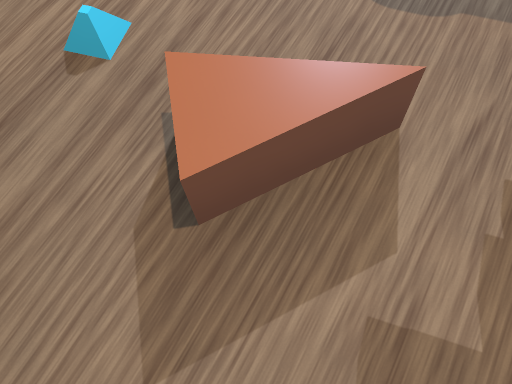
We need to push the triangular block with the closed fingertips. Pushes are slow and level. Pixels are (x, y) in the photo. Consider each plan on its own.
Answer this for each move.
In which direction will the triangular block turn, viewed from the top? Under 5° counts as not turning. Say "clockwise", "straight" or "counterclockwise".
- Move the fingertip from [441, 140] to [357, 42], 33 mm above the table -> counterclockwise
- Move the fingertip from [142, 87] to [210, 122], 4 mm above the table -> straight
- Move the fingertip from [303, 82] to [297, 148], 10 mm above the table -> clockwise
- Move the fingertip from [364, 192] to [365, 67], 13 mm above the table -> counterclockwise
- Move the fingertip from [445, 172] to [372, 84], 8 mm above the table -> counterclockwise
